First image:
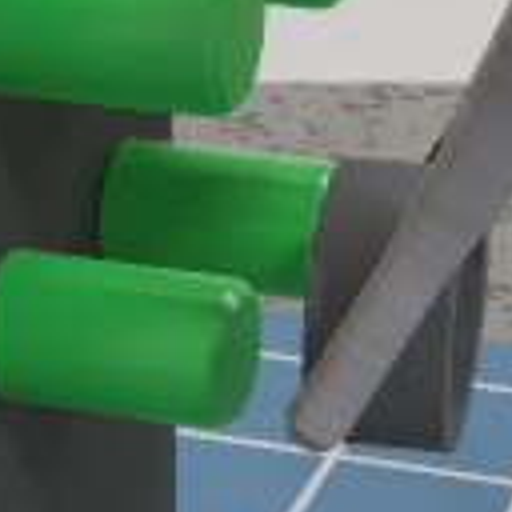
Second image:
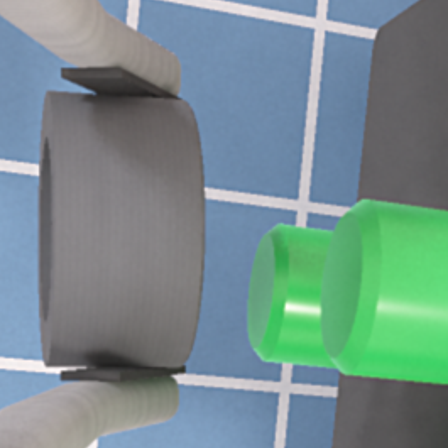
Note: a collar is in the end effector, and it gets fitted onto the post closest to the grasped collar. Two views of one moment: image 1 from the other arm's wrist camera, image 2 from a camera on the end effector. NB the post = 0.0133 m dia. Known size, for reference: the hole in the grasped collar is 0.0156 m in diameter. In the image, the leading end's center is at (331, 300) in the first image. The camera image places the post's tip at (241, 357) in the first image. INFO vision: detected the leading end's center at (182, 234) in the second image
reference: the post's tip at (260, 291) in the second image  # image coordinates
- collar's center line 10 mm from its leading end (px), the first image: (449, 310)
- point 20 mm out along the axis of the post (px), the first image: (463, 389)
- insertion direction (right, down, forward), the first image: [-0.93, -0.20, 0.30]
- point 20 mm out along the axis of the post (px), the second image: (44, 266)
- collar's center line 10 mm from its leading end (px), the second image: (64, 230)
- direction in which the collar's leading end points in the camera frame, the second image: [0.94, 0.00, 0.35]
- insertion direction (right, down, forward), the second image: [0.94, 0.09, 0.34]
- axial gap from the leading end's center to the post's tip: 9.1 mm
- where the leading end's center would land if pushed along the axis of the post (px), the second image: (284, 248)
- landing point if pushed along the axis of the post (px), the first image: (227, 286)

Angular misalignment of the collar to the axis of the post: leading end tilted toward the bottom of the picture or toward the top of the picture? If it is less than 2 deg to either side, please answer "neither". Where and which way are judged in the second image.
up

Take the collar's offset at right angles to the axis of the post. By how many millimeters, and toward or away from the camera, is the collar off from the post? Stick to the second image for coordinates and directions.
8.0 mm toward the camera.

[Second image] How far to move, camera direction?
8.0 mm away from the camera.
